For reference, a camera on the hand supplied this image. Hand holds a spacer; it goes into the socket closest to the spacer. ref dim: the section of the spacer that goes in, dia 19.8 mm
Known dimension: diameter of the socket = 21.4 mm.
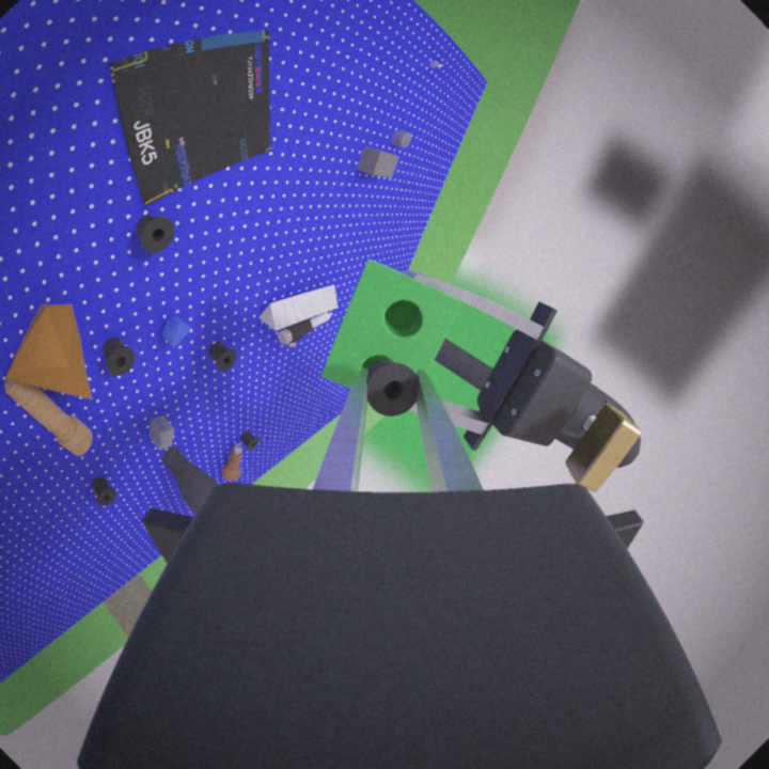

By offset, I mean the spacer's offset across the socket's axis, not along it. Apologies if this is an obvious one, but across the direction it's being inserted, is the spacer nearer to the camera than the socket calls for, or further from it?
nearer

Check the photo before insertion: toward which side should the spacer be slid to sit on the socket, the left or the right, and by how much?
The left, 3 mm

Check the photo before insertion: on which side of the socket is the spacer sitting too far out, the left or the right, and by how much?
The right, 3 mm

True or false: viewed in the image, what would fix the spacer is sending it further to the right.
False

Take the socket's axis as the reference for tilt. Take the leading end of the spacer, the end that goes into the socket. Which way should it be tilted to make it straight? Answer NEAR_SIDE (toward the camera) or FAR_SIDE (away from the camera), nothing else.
NEAR_SIDE

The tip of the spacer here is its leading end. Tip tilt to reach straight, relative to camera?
5° toward the camera.

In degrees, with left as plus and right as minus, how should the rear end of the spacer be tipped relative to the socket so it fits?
+13°
